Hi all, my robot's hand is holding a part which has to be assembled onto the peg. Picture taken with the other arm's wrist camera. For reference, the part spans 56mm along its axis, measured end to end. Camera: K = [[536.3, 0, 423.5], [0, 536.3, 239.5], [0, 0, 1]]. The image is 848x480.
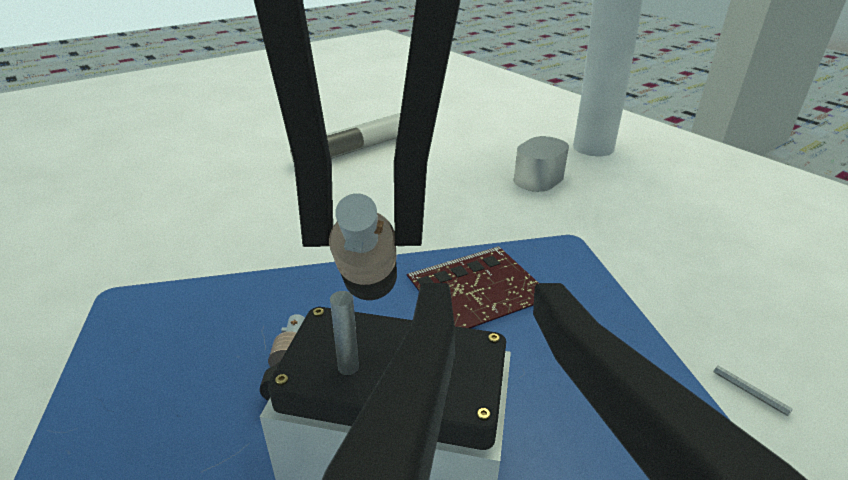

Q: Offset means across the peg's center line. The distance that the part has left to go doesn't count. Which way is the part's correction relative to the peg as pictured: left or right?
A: Left
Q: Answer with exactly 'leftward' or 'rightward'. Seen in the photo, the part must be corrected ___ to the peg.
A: leftward
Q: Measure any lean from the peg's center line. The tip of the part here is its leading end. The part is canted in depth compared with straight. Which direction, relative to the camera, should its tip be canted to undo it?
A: Toward the camera
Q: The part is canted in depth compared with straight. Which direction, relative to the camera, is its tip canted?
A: Away from the camera
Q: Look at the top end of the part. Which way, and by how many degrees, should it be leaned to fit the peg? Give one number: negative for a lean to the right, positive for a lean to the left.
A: -4°
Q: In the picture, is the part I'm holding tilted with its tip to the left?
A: No
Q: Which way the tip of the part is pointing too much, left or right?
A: It points too much to the right.
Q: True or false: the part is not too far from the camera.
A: False
